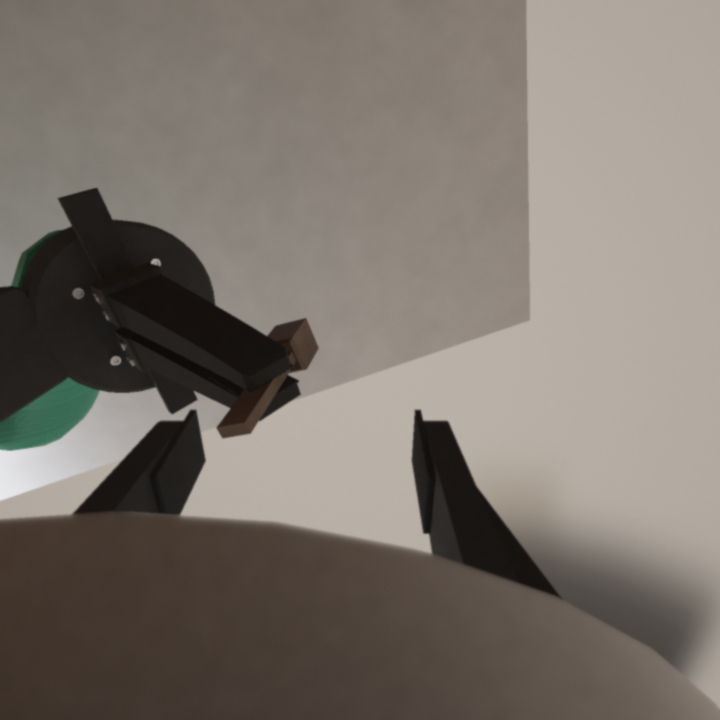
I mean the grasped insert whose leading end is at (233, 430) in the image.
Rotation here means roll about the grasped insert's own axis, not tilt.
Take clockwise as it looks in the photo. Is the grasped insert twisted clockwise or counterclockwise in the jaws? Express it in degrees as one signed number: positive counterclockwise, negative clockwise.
8

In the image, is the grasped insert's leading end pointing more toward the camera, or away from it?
toward

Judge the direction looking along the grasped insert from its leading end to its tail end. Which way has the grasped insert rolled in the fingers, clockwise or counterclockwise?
counterclockwise
